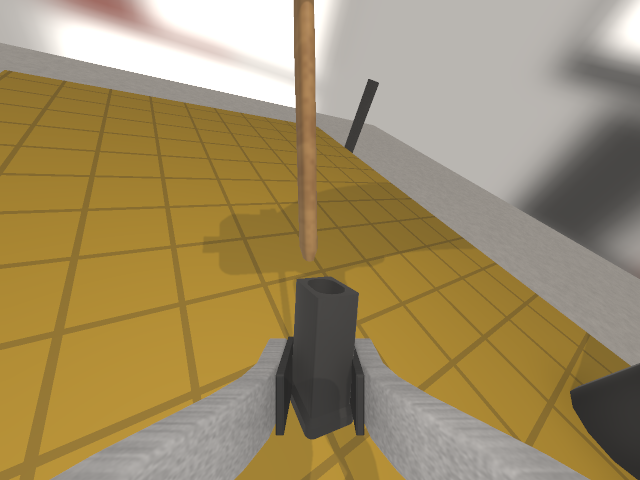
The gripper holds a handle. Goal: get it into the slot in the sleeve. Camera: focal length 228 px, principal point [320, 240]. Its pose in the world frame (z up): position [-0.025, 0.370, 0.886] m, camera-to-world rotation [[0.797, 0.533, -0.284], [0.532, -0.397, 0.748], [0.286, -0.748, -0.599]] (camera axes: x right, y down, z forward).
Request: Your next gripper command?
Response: Tilt the handle's rear end 4° to the right and 5° further from the camera, pivoting on its leading end. Twist it 3° anticlockwise, as seen from its rear end. Move the handle 6 mm to the right and 4 mm nearer to the camera. Then guide it straight in.
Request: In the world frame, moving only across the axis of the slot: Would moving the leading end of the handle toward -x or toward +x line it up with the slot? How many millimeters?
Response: +x, 6 mm
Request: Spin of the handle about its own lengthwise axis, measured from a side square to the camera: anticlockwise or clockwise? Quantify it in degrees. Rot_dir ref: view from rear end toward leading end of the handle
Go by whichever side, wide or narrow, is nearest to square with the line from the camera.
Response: anticlockwise, 19°
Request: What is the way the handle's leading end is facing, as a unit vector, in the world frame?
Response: [0.47, -0.23, -0.85]
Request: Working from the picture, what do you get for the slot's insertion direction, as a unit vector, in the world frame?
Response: [0.45, -0.33, -0.83]
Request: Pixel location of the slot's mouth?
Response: [325, 285]
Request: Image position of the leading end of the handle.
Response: [308, 259]
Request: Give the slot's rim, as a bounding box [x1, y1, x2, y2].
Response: [306, 278, 345, 294]
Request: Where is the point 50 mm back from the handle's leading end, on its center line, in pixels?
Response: [305, 89]
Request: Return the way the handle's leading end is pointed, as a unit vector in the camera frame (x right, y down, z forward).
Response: [0.01, 0.98, 0.20]
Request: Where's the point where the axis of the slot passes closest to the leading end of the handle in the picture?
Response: [327, 262]
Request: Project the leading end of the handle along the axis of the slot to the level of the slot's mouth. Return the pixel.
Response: [307, 280]
